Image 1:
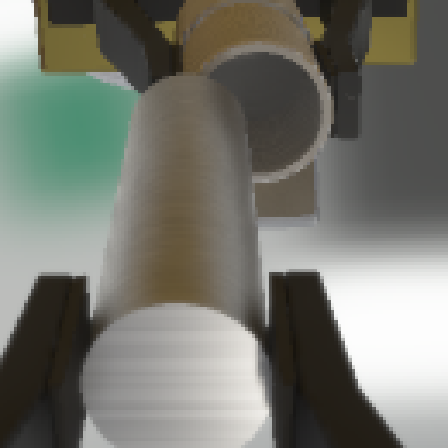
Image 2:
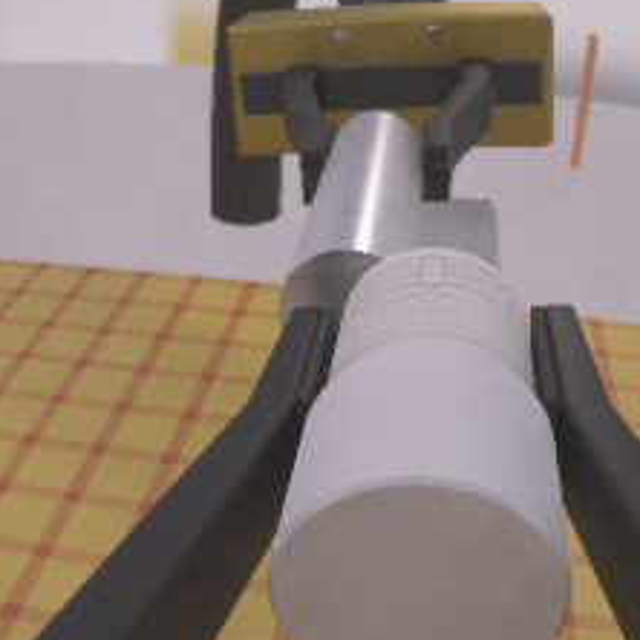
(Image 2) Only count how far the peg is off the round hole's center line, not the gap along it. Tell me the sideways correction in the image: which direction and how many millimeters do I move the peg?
Right, 14.9 mm
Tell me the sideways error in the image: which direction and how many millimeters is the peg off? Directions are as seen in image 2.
Left, 14.9 mm
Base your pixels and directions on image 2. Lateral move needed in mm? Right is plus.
14.9 mm
